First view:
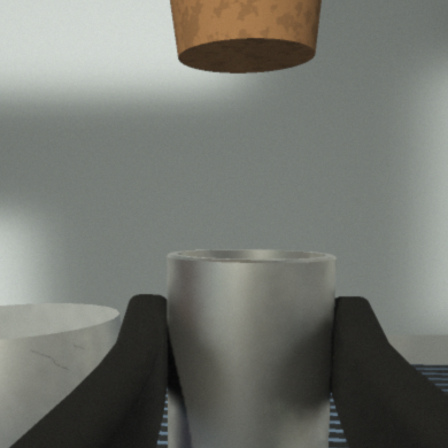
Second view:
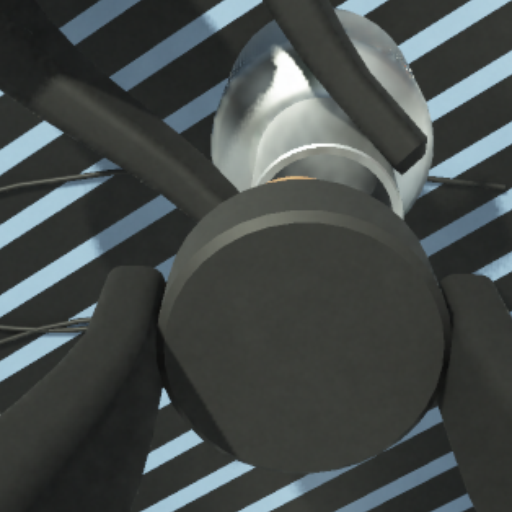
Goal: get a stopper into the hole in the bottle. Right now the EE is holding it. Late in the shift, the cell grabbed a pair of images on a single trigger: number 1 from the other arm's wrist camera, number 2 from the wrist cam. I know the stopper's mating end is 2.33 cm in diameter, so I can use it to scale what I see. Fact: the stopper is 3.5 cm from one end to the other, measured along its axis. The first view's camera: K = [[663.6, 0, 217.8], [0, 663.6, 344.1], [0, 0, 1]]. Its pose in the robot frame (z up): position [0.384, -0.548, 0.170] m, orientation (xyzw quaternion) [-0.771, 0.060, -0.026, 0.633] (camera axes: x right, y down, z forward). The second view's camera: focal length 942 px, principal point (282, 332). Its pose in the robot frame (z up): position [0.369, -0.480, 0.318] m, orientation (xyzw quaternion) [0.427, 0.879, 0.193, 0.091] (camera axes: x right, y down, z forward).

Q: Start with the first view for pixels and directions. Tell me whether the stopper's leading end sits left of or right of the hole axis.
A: Left
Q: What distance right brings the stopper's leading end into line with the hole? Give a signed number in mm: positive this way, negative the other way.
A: 1.2
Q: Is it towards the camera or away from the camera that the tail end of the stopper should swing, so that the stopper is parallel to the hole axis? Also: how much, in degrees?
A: 1.5° towards
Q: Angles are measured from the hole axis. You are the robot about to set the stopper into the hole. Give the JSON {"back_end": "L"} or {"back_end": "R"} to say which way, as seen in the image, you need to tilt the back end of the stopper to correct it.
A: {"back_end": "R"}
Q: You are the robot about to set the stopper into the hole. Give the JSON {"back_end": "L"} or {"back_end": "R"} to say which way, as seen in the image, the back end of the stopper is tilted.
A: {"back_end": "L"}
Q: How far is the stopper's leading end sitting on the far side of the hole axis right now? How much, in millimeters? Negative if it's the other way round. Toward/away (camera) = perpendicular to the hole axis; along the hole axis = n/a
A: -8.2
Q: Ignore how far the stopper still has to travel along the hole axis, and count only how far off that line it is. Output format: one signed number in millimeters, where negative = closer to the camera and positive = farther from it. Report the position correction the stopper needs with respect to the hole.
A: 8.2
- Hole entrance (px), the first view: (251, 254)
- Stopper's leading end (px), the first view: (246, 57)
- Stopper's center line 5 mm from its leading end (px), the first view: (245, 19)
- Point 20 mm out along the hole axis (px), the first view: (253, 124)
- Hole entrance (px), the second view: (324, 221)
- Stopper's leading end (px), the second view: (295, 241)
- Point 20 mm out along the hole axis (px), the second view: (326, 266)
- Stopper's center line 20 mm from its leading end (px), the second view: (300, 299)
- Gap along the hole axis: 27.9 mm
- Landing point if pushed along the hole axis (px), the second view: (298, 182)
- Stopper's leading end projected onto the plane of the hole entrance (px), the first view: (243, 257)
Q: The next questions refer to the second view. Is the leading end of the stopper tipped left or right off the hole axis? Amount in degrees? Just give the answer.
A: 2.4° left
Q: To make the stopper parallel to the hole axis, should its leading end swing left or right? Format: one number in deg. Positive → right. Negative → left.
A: 2.4
